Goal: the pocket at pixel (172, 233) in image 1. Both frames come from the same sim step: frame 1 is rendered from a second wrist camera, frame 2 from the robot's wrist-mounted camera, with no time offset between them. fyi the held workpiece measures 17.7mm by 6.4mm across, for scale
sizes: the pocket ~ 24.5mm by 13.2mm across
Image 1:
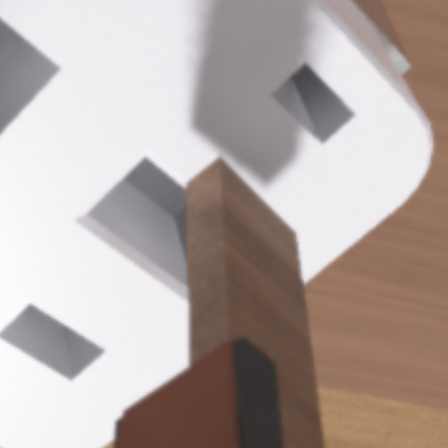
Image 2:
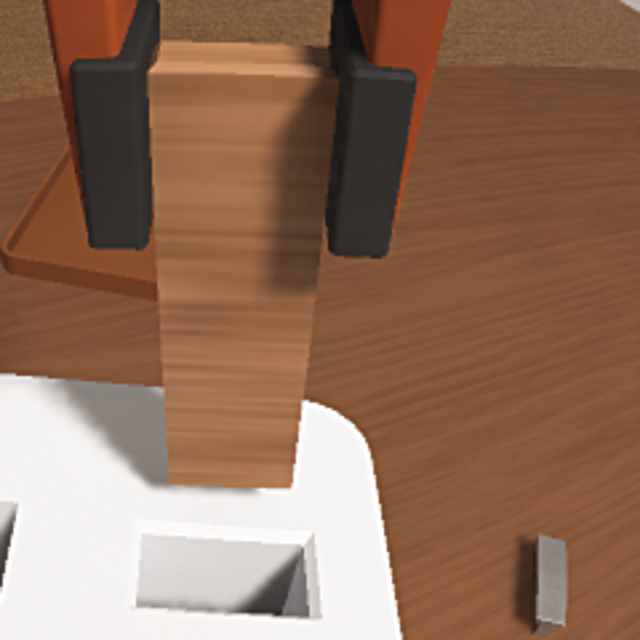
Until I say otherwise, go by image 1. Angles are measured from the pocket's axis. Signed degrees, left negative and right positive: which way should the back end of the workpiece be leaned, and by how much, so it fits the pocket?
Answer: +8°

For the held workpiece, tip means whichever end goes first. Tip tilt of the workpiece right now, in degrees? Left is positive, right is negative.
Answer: -8°

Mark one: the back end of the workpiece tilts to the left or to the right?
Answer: left

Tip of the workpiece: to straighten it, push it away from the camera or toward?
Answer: Toward

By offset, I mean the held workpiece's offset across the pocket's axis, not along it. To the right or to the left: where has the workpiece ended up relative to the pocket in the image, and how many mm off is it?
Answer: To the right, 11.3 mm

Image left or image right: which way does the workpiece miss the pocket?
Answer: Image right

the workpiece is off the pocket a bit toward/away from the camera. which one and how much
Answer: toward, 6.0 mm

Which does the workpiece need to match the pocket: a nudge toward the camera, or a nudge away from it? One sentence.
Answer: It needs a nudge away from the camera.

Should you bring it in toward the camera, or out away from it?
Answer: Out away from it
